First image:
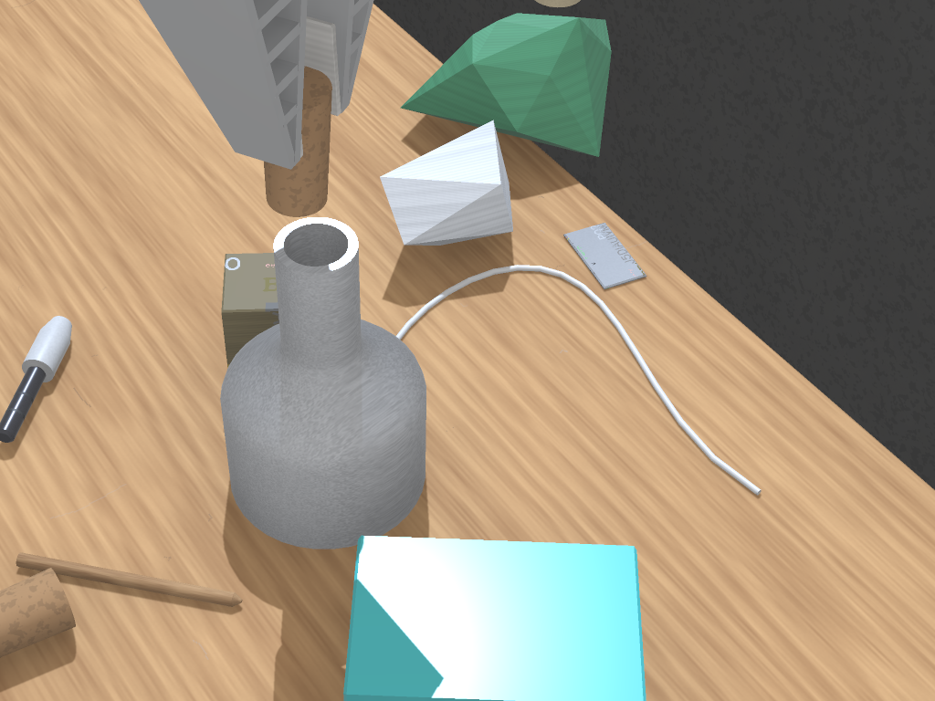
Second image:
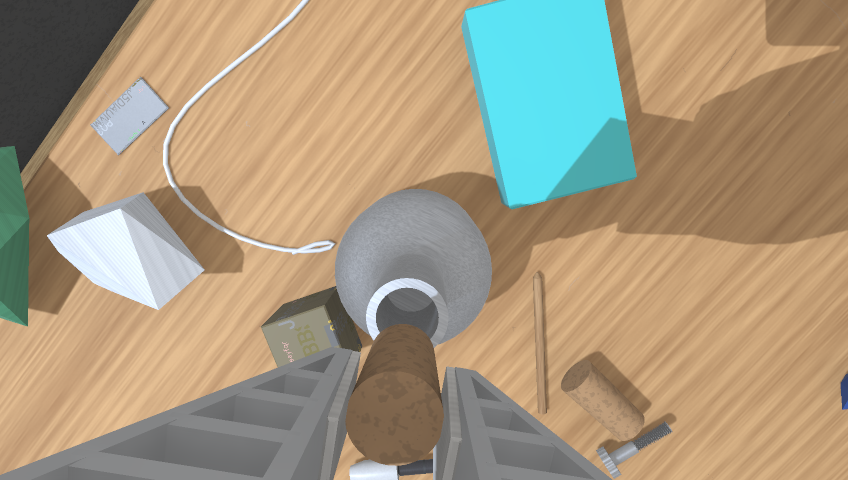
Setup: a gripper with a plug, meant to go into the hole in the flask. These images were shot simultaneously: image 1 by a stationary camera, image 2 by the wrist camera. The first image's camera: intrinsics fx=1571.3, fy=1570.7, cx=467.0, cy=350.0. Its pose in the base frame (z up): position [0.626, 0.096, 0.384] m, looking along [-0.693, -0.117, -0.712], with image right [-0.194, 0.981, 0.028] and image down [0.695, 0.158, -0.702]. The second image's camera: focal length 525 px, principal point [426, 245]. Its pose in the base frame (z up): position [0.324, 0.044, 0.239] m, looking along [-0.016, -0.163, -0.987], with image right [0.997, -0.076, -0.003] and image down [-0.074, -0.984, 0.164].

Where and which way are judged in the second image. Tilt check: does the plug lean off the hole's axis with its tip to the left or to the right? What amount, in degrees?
0°
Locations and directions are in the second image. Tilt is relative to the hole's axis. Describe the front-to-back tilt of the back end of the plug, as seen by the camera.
Leaning toward the camera
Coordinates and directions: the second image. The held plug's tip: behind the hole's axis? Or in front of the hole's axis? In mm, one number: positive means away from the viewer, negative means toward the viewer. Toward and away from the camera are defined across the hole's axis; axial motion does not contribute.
+5
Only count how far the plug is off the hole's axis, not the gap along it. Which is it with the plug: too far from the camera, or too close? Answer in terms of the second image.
Too far from the camera, 5 mm.
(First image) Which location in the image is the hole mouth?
[316, 244]
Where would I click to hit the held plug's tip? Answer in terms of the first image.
[296, 196]
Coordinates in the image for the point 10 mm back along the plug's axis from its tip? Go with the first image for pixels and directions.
[296, 168]
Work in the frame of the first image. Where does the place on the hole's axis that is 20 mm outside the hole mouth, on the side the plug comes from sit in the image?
[312, 188]
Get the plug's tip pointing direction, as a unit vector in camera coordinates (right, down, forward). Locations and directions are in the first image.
[-0.07, 0.69, 0.72]
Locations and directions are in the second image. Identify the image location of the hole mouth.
[407, 318]
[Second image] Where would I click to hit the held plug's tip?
[402, 355]
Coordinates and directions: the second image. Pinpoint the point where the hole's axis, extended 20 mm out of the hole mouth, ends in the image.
[403, 342]
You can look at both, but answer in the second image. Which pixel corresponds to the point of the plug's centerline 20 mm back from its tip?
[398, 385]
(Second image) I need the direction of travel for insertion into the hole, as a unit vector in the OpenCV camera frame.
[0.00, -0.16, 0.99]
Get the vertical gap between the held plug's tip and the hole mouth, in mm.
15
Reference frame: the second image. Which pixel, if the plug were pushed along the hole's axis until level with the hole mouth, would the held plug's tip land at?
[405, 335]
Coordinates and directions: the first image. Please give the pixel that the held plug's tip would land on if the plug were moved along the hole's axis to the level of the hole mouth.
[299, 239]
